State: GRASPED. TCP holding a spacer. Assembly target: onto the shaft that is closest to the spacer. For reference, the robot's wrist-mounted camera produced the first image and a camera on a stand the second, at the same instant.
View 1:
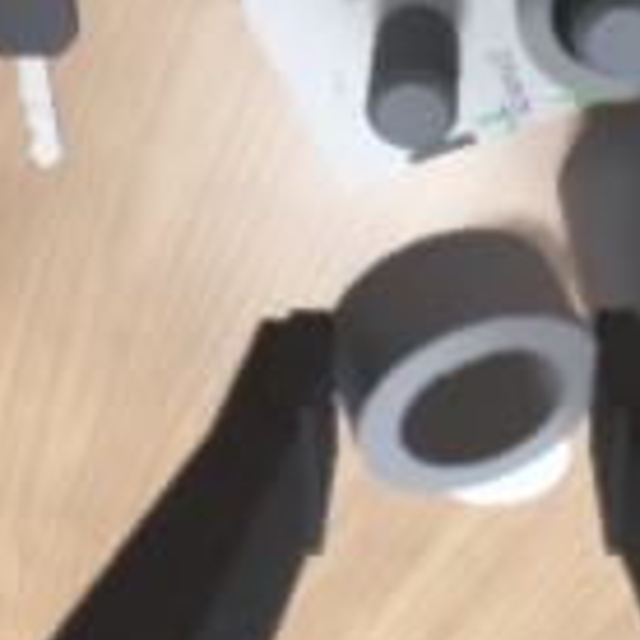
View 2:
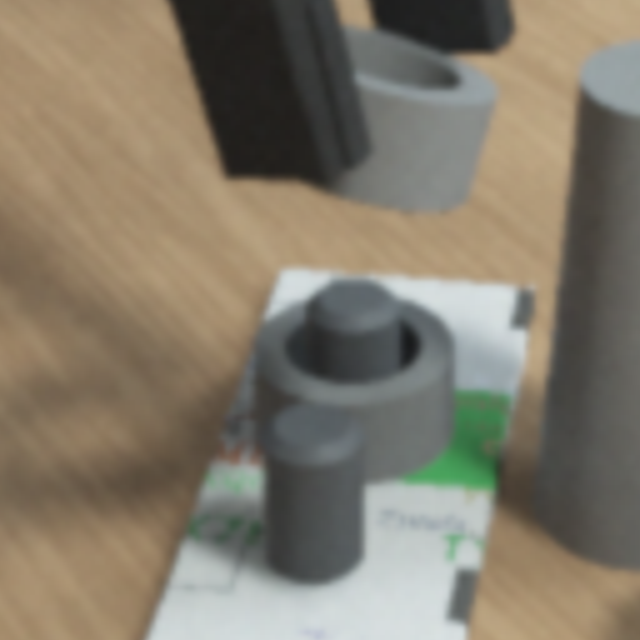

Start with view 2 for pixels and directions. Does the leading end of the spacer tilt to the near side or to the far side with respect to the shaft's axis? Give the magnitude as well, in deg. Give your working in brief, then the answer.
If it were straight, the spacer would be seen about 60° from end-on
It's seen about 73° from end-on
Its rear end leans 73 - 60 = 13° to the far side, so its leading end points to the near side
=> Near side, 13°

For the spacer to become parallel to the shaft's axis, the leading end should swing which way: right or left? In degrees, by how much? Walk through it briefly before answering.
Leading end at [356, 168]
10 mm back along its center line: [374, 105]
If it were straight, that would be at [356, 109]
The difference has a component of 18.5 px right
At about 6.84 px/mm, that's 18.5 / 6.84 = 2.7 mm
Its rear end leans asin(2.7 / 10) = 16° that way, so its leading end points left
=> Right, 16°

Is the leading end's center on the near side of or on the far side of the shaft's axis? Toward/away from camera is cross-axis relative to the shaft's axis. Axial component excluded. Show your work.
View 2: leading end at [356, 168], shaft at [312, 424]
View 1: leading end at [441, 319], shaft at [411, 116]
Let g be the gap along the axis, d the offset away from view 2's camera, and s the offset to the right in view 2
s ≈ 7.4 mm
In view 2 it looks 37.5 mm out along the axis: 0.81 g + 0.58 d - 0.01 s = 37.5
In view 1 it looks 27.6 mm out along the axis: 0.53 g - 0.52 d + 0.68 s = 27.6
Solving: g = 44.8 mm, d = 2.2 mm
=> Far side

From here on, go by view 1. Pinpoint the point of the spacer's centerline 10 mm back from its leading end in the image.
[465, 372]

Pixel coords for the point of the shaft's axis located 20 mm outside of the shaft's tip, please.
[407, 185]

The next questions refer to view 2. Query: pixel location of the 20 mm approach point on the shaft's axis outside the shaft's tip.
[310, 316]

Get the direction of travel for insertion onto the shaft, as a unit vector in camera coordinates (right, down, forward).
[-0.04, 0.87, 0.49]

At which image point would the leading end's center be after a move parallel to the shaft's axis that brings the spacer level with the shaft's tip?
[359, 415]

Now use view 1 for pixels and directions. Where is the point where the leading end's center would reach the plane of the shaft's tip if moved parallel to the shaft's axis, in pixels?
[445, 142]

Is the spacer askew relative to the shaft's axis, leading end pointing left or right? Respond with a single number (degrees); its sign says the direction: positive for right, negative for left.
-19

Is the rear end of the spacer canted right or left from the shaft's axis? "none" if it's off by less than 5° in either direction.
Right

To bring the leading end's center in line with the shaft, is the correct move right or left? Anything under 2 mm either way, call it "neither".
Left
